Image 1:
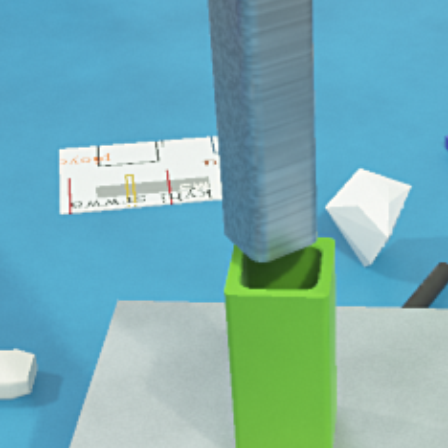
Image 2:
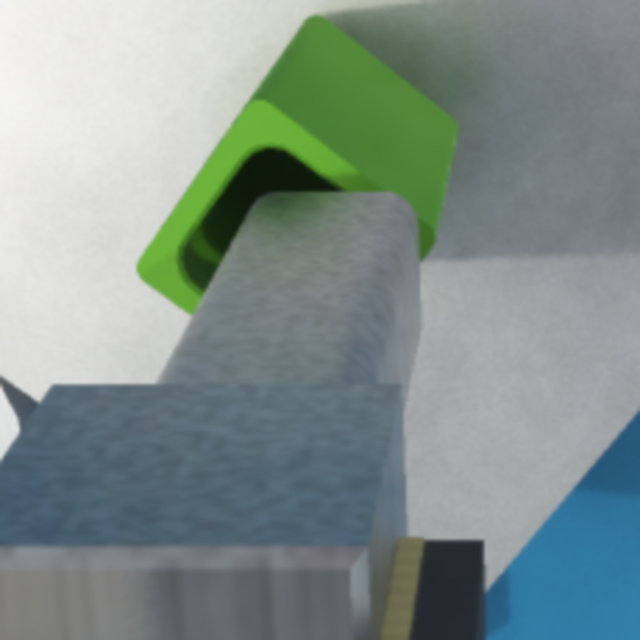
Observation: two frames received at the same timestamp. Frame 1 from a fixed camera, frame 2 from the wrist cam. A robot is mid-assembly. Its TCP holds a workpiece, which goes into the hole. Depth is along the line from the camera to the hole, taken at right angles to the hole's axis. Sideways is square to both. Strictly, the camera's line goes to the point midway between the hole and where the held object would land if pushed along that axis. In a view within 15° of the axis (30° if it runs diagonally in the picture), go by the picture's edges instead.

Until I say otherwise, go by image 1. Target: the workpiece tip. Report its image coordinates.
(270, 234)
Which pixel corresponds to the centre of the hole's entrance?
(281, 265)
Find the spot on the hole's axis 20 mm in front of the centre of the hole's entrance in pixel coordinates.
(278, 197)
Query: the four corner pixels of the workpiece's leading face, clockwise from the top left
(218, 229), (282, 205), (323, 240), (258, 265)
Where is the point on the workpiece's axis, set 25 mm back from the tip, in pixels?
(266, 147)
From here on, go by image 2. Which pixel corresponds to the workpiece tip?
(335, 275)
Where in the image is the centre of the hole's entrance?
(285, 253)
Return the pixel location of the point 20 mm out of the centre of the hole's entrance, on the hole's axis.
(262, 305)
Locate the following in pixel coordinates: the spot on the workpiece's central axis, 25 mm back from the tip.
(310, 346)
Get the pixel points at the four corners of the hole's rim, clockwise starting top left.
(263, 133), (403, 239), (306, 367), (168, 267)
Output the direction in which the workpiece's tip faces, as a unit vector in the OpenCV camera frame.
[0.00, -0.45, 0.89]
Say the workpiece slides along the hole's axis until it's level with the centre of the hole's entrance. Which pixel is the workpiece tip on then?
(340, 262)
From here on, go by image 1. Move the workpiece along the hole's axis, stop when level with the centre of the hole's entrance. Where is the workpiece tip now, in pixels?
(271, 252)
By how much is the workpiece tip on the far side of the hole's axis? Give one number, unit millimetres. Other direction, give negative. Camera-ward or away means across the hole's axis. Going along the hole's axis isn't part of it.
5.7
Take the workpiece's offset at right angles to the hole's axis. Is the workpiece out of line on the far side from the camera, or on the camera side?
On the far side from the camera, 5.7 mm.
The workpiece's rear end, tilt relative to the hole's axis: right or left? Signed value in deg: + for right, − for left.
0
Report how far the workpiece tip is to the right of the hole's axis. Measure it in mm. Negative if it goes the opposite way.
-2.2
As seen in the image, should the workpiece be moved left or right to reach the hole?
Right
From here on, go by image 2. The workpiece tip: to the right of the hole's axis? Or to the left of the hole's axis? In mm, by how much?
5.9 mm right
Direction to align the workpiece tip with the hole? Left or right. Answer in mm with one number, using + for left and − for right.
5.9
